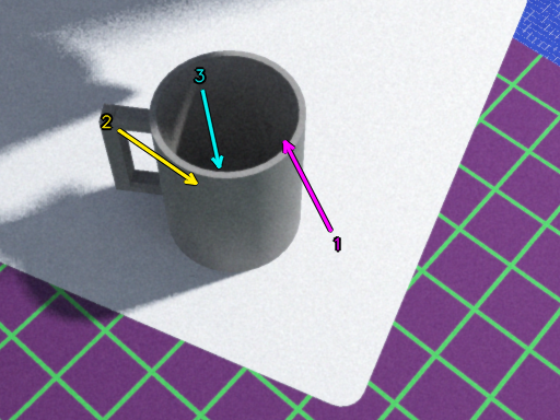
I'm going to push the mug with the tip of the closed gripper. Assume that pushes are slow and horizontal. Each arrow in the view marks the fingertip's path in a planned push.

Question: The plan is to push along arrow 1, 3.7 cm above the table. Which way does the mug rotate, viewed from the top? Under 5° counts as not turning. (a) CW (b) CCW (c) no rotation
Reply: b
